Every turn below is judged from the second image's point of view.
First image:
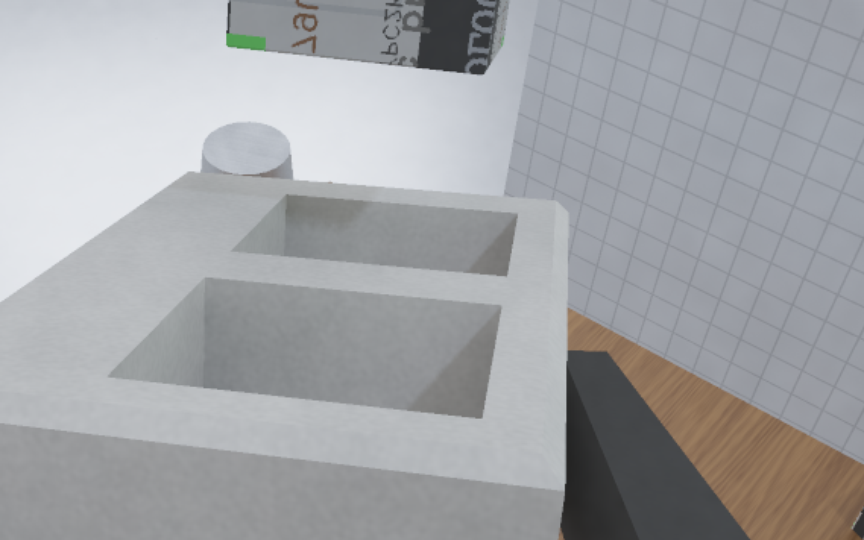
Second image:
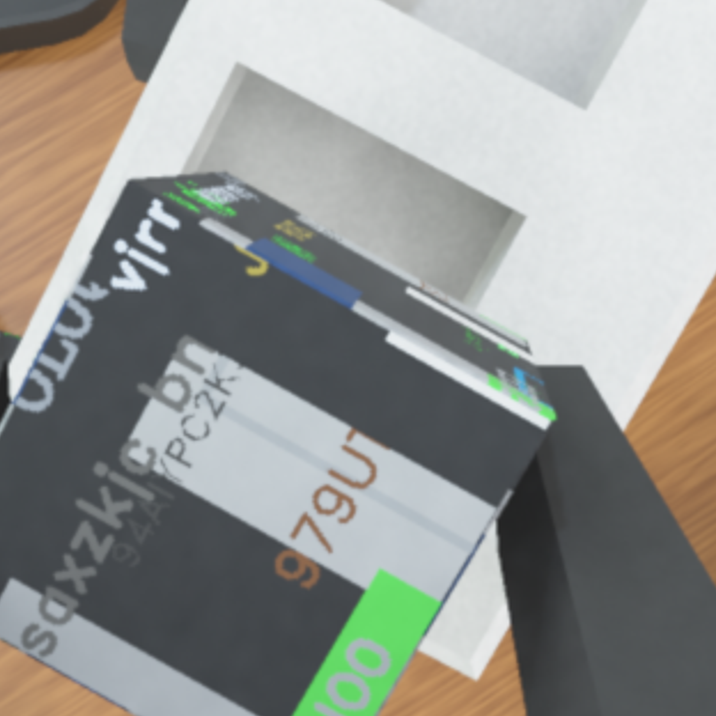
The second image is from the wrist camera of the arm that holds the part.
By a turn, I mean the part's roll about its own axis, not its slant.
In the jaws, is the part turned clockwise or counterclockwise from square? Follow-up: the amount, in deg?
Clockwise, 28°
